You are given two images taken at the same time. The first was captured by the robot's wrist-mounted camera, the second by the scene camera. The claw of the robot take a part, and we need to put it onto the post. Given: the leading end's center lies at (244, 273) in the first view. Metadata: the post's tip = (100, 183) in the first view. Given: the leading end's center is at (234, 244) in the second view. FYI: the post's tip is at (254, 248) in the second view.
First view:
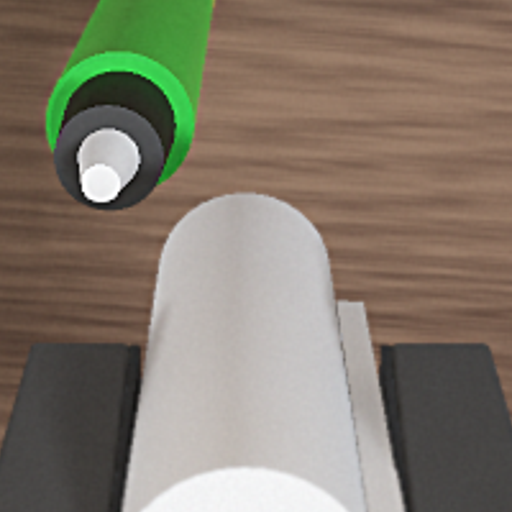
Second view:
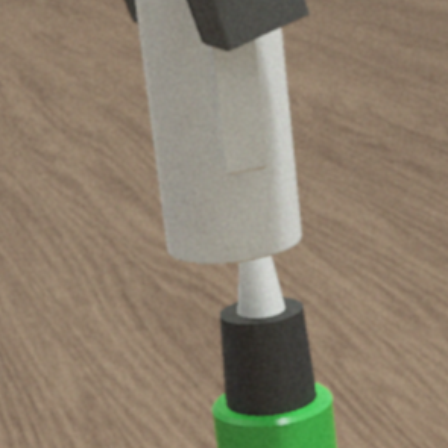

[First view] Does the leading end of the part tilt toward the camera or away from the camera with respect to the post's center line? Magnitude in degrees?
0°

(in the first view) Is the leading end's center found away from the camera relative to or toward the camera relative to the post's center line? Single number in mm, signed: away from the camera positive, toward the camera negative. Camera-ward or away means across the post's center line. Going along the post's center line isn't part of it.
5.1

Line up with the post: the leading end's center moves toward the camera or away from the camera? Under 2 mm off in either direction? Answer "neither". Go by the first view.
toward

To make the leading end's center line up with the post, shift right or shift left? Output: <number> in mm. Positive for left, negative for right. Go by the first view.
15.8

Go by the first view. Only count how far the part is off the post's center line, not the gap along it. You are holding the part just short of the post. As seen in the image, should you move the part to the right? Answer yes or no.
No
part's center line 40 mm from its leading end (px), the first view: (244, 460)
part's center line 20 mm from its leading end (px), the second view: (216, 89)
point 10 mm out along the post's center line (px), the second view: (246, 178)
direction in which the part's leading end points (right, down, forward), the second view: [0.13, 0.93, 0.34]
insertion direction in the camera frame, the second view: [0.13, 0.93, 0.33]
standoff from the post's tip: 5.6 mm
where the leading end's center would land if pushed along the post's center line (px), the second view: (239, 285)
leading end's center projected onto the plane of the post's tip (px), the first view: (245, 254)

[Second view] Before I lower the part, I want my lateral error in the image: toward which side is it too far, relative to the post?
The left.
